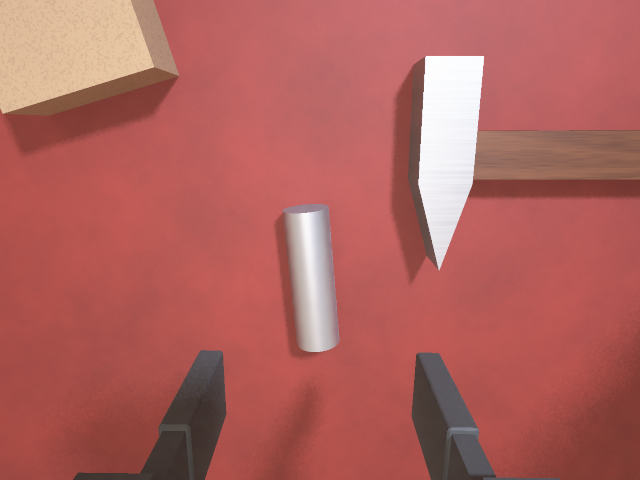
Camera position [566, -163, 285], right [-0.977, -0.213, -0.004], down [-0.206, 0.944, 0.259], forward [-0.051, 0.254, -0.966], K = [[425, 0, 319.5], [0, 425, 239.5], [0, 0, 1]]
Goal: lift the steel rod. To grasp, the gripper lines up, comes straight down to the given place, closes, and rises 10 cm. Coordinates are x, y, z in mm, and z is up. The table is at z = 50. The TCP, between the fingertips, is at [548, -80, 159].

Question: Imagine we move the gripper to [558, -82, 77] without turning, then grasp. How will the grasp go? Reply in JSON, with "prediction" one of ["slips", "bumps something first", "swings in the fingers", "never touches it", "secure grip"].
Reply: {"prediction": "never touches it"}

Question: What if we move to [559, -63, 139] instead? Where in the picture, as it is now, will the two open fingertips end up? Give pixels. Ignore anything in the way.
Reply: [203, 386] and [365, 388]

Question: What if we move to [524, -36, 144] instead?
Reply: [275, 467] and [434, 469]

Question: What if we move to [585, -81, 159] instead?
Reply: [115, 359] and [307, 361]
